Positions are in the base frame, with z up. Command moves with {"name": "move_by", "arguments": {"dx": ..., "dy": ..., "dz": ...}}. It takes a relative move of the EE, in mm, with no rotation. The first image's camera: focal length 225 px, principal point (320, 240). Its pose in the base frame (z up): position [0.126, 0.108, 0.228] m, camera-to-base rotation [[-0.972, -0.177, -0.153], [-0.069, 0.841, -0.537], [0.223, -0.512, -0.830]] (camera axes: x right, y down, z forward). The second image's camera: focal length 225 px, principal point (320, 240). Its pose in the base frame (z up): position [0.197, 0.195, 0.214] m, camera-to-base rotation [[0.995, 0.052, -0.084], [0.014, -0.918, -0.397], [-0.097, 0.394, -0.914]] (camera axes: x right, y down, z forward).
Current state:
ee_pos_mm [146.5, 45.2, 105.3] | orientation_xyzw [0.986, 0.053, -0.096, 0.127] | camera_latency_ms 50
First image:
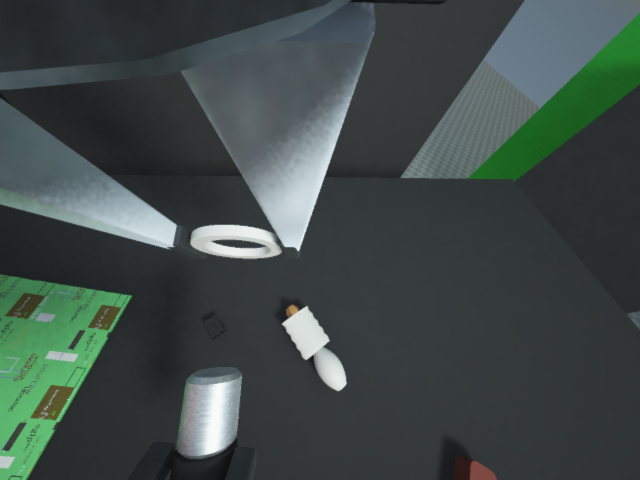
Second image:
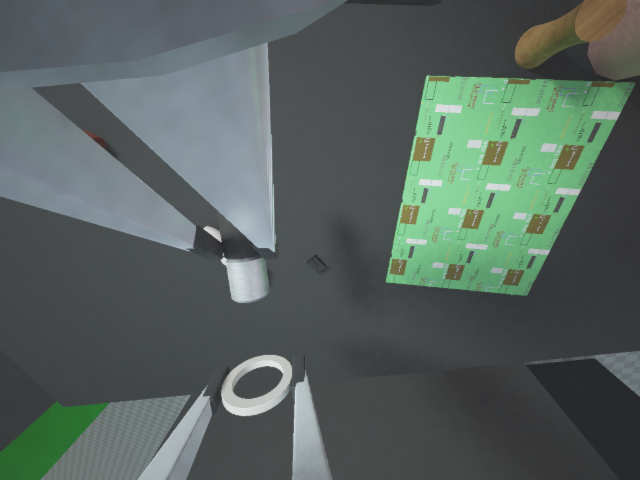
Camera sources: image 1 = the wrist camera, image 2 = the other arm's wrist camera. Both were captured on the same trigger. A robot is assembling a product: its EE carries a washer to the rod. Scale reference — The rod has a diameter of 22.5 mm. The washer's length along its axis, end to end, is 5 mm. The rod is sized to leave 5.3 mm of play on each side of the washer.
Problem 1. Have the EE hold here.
{"name": "move_by", "arguments": {"dx": 0.0, "dy": 0.0, "dz": 0.0}}
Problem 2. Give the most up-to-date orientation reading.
[0.986, 0.053, -0.096, 0.127]
